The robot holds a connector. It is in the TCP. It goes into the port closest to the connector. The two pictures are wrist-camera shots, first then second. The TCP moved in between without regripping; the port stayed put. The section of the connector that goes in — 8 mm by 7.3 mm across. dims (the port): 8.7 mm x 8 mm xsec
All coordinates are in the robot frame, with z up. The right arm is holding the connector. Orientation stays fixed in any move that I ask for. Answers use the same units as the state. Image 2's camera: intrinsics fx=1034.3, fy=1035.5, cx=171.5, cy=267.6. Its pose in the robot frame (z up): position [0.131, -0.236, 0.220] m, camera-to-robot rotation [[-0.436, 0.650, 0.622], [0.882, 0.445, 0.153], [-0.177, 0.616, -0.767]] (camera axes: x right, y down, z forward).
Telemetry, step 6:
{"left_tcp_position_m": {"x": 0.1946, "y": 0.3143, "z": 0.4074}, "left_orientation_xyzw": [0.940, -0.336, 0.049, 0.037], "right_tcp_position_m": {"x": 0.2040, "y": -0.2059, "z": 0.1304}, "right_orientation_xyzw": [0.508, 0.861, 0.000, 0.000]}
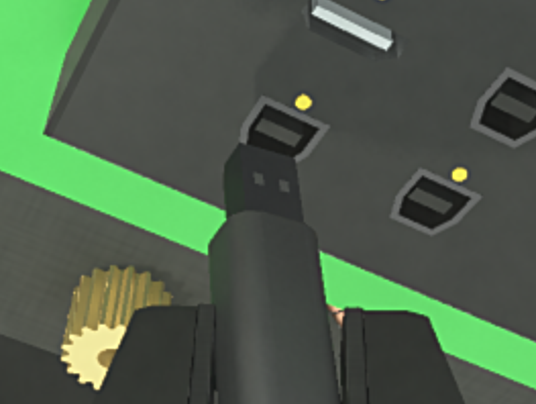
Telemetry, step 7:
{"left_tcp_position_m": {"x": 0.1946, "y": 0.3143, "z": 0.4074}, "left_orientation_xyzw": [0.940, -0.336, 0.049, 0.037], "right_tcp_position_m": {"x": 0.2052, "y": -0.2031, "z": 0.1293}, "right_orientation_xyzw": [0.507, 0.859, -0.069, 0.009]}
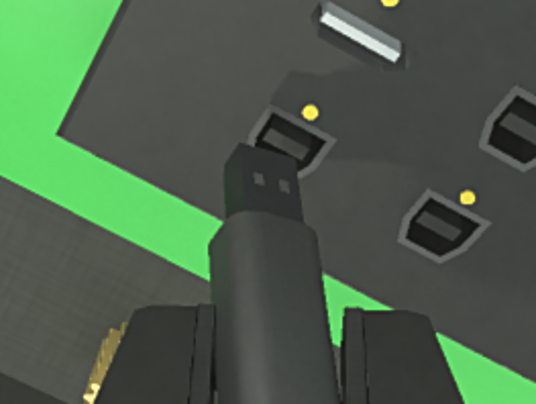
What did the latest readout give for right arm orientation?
[0.507, 0.859, -0.069, 0.009]
